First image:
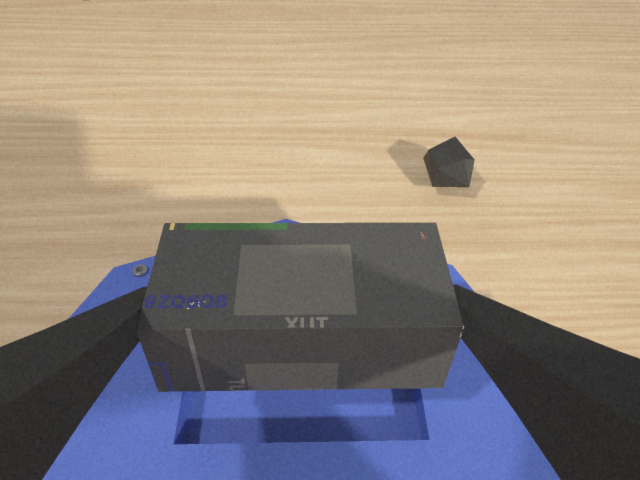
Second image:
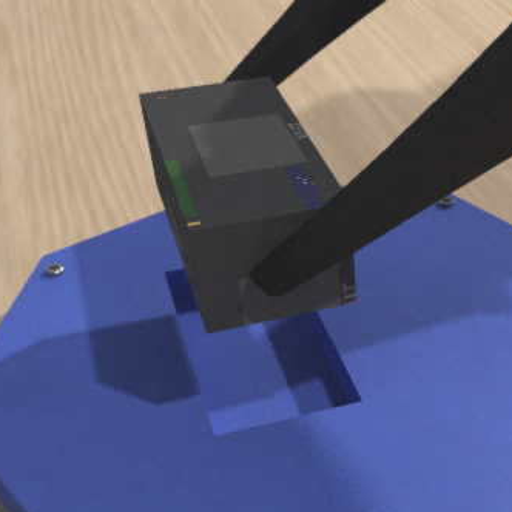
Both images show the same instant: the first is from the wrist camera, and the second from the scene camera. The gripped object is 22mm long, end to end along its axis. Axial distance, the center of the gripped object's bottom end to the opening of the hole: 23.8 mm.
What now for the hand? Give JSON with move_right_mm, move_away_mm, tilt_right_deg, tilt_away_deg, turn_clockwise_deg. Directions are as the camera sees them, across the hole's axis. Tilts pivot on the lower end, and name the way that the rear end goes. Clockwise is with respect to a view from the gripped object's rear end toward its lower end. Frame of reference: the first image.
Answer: {"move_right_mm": 0.0, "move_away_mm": 0.7, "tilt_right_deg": 0, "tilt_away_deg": -1, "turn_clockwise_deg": 0}
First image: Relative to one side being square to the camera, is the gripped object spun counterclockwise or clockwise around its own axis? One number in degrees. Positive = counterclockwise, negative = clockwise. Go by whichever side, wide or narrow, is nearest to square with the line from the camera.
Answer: 0
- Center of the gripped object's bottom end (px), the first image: (301, 334)
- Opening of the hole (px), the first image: (302, 385)
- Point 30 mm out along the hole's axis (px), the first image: (301, 315)
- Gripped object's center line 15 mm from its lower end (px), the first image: (301, 291)
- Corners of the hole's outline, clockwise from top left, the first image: (191, 337), (411, 335), (429, 440), (173, 444)
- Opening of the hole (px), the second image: (255, 331)
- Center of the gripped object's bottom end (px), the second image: (247, 239)
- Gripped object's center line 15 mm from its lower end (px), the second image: (238, 173)
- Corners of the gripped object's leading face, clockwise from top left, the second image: (156, 185), (278, 165), (356, 302), (207, 334)
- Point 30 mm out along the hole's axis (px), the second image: (240, 213)
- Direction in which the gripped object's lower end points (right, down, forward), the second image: [-0.01, 0.77, 0.63]
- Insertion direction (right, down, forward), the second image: [-0.02, 0.77, 0.63]
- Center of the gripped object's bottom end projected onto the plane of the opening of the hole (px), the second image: (258, 330)
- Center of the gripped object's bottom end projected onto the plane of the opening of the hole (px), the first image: (302, 387)
